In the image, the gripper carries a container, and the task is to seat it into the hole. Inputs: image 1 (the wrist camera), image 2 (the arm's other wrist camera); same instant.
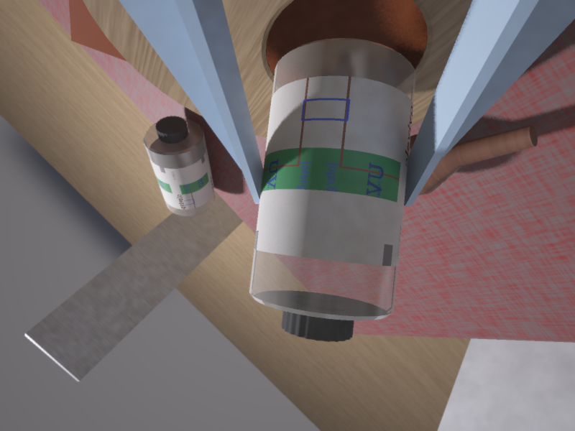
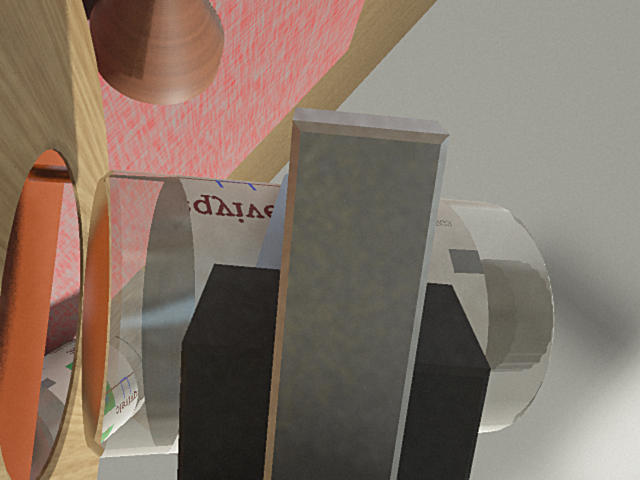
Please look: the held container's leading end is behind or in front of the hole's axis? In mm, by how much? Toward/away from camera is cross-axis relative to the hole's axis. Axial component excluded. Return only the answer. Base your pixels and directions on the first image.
behind, 3 mm
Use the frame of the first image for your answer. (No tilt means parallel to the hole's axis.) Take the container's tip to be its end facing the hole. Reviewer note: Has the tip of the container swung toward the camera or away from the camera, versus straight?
The tip has swung 14.0° toward the camera.
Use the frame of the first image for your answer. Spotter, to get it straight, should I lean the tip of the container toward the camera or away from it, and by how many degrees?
Away from the camera, 14.0°
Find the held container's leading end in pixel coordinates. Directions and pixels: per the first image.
(343, 76)
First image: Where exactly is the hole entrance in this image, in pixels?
(343, 57)
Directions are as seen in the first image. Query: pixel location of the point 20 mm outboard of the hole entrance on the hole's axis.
(343, 94)
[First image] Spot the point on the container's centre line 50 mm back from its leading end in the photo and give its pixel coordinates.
(332, 184)
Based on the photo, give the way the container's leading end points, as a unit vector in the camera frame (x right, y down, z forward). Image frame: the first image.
[0.11, -0.99, 0.05]
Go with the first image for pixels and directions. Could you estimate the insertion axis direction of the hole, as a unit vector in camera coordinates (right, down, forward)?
[0.05, -0.95, 0.30]
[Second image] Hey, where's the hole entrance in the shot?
(53, 314)
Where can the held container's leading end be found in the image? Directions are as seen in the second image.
(93, 310)
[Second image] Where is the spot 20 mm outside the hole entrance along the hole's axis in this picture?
(148, 318)
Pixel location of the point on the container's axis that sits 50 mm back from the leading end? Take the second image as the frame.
(303, 312)
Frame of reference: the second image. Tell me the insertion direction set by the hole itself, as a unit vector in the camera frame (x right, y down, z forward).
[-0.99, -0.05, -0.13]
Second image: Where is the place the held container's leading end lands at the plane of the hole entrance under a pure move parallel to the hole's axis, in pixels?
(56, 308)
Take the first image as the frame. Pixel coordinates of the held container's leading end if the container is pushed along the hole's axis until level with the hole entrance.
(343, 62)
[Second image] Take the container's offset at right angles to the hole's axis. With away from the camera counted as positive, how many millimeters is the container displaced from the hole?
3 mm
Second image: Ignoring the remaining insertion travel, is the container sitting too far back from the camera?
Yes.
